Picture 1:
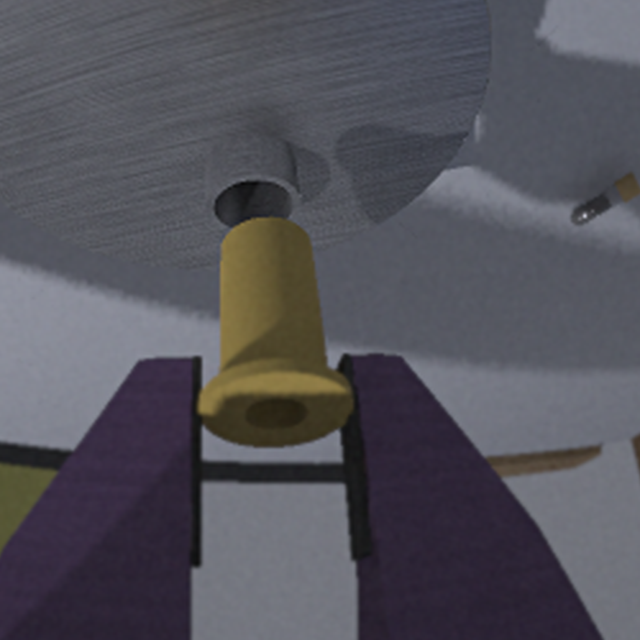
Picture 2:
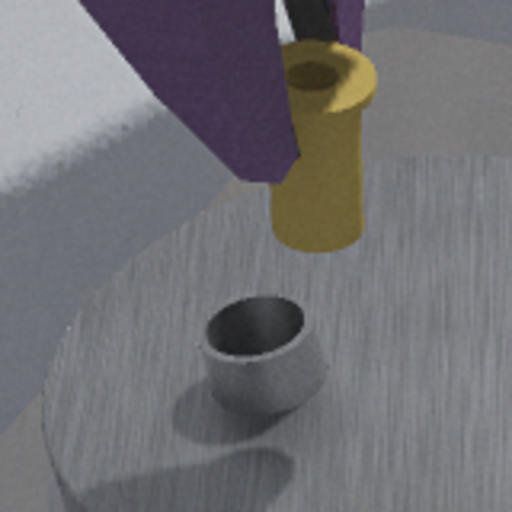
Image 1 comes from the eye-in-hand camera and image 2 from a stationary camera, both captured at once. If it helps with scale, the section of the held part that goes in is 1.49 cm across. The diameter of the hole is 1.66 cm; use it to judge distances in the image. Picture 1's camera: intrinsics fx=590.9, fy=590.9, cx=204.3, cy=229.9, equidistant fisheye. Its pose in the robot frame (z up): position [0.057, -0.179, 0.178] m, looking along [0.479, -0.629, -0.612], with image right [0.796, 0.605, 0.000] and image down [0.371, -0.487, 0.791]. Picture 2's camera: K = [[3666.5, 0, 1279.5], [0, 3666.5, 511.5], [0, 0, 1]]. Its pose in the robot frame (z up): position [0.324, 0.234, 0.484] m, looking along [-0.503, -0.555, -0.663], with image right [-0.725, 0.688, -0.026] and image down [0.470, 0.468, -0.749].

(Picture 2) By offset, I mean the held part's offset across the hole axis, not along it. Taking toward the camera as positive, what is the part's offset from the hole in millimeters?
7.7 mm

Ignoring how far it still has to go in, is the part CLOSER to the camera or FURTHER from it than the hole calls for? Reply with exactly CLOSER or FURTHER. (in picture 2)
CLOSER

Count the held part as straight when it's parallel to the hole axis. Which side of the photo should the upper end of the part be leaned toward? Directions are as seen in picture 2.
The left.

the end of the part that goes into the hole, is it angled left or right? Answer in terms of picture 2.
left
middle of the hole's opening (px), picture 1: x=253, y=207
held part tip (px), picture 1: x=266, y=251
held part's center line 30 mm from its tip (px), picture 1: x=276, y=413
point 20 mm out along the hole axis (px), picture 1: x=259, y=289
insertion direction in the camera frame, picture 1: [0.00, -0.79, 0.61]
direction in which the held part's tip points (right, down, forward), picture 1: [0.03, -0.68, 0.73]
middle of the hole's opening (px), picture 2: x=255, y=325
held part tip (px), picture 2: x=317, y=225
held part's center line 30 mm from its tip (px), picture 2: x=312, y=77
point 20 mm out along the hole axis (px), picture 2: x=229, y=231
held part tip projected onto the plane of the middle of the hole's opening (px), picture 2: x=344, y=332
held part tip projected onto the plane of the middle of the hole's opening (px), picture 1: x=258, y=152
